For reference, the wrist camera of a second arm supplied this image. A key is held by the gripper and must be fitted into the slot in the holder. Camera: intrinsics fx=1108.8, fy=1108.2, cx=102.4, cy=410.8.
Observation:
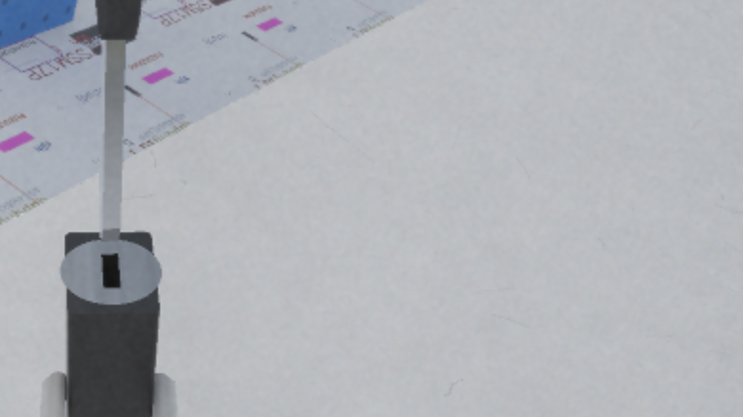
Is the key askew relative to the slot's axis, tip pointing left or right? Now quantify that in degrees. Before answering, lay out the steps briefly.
Tip at (108, 236)
20 mm back along its center line: (112, 60)
If it were straight, that would be at (113, 68)
The difference has a component of 1.7 px left
At about 10.45 px/mm, that's 1.7 / 10.45 = 0.2 mm
Its back end leans asin(0.2 / 20) = 1° that way, so its tip points right
Answer: Right, 1°

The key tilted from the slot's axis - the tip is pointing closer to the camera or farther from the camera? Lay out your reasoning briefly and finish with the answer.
If it were straight, the key would be seen about 52° from end-on
It's seen about 57° from end-on
Its back end leans 57 - 52 = 5° farther from the camera, so its tip points closer to the camera
Answer: Closer

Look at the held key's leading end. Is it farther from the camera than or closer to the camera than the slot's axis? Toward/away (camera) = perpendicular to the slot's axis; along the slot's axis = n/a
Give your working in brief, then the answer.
Tip at (108, 236), slot at (111, 271)
Gap along the axis ≈ 11.8 mm
Pushed straight in, it lands at (106, 317)
Its miss has a component of 46.7 px closer to the camera
Scale that way ≈ 5.51 px/mm
Offset = 46.7 / 5.51 = 8.5 mm
Answer: Closer

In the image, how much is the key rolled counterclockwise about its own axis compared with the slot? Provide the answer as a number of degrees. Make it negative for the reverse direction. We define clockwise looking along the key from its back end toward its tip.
2
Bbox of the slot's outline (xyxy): [101, 253, 121, 289]
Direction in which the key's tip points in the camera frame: [-0.01, 0.74, 0.67]
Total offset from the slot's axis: 8.5 mm
